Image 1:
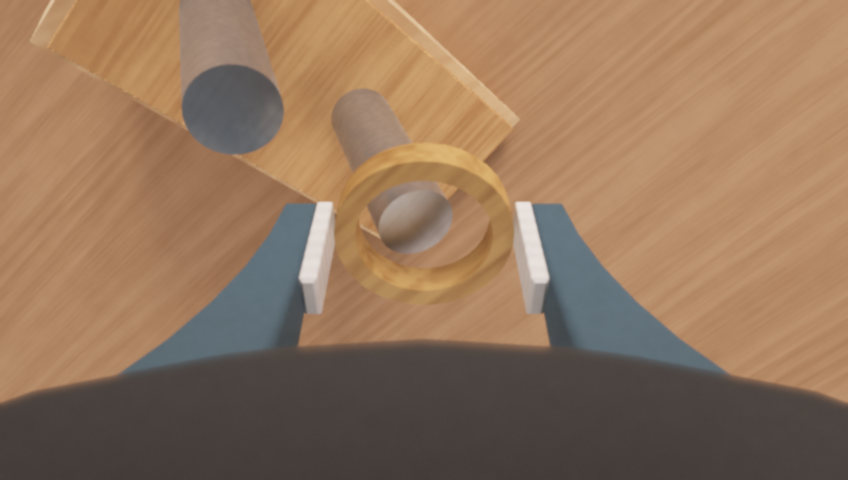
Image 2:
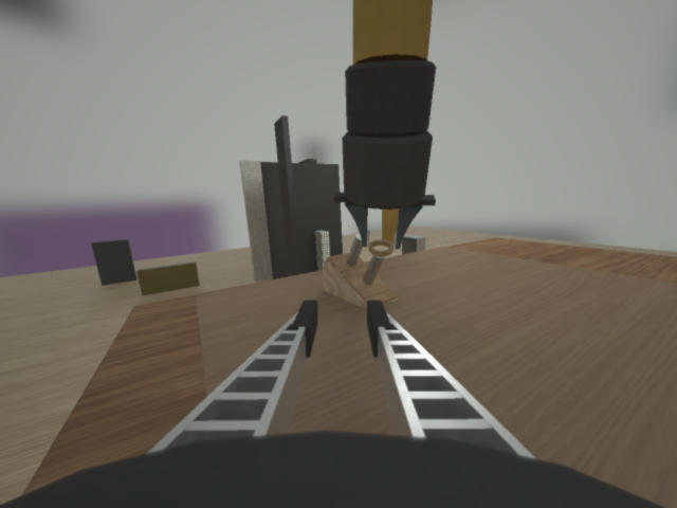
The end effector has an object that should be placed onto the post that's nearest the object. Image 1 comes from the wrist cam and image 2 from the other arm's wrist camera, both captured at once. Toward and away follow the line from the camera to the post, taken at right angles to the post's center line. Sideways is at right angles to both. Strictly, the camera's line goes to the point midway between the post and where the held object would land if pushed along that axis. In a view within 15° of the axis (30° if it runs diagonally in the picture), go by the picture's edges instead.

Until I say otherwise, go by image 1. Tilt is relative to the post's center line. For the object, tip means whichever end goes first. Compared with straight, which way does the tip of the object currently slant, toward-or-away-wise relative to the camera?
Away from the camera

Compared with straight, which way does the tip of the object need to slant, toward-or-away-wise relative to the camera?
Toward the camera

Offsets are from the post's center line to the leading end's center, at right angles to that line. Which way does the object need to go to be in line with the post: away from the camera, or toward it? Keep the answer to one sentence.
It needs to go away from the camera.

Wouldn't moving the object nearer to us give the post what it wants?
No

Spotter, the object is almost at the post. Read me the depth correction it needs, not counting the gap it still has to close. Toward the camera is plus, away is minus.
-3.8 mm

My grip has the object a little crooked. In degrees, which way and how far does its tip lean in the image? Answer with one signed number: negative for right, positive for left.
-16°

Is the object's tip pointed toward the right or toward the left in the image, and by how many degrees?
Toward the right, 16°

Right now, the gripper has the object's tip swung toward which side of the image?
Right
